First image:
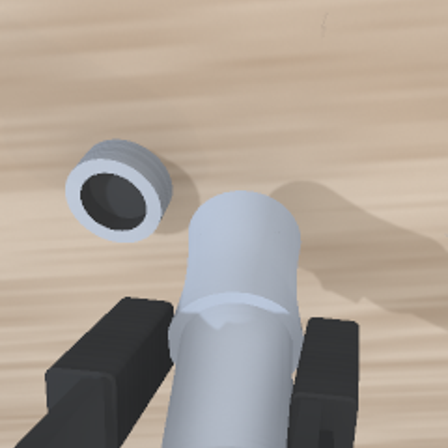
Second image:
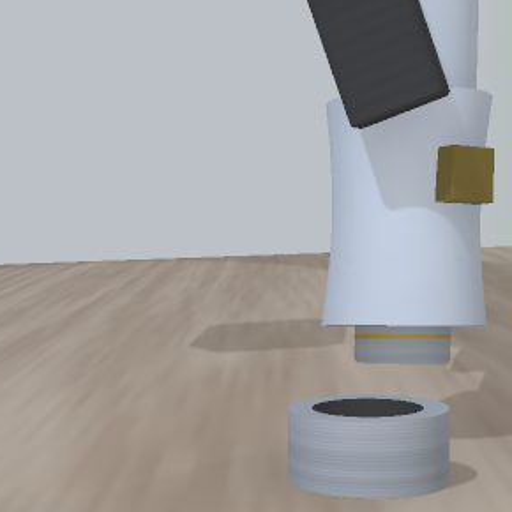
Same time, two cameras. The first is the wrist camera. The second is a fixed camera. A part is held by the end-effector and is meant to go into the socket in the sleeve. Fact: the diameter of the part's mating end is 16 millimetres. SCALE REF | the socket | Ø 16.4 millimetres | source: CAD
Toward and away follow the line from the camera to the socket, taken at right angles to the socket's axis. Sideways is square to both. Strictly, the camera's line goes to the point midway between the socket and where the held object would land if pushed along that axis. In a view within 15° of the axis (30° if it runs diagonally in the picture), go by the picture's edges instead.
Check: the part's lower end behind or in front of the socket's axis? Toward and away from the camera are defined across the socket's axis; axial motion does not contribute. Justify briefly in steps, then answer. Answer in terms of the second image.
The second image: tip at (401, 363), socket at (367, 407)
The first image: tip at (246, 226), socket at (113, 202)
Let g be the gap along the axis, d the offset away from the second image's camera, and s the offset to the right in the second image
s ≈ 5.4 mm
In the second image it looks 7.8 mm out along the axis: 0.98 g + 0.18 d = 7.8
In the first image it looks 28.8 mm across the axis (right is positive): 0.76 d + 0.65 s = 28.8
Solving: g = 1.8 mm, d = 33.3 mm
Answer: Behind
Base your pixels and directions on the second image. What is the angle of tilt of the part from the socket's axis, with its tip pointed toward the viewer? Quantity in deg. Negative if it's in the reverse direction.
7
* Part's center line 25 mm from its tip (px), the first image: (241, 284)
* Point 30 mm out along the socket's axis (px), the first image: (69, 270)
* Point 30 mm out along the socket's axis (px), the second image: (366, 210)
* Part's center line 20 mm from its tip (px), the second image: (404, 249)
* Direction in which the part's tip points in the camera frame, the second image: [-0.01, 1.00, 0.04]
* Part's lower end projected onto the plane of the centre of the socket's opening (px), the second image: (401, 374)
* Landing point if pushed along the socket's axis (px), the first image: (247, 222)
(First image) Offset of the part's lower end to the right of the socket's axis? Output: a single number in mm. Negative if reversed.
31.1
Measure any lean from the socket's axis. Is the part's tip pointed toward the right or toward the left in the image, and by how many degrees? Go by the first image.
Toward the left, 7°
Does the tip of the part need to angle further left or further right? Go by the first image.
Further right
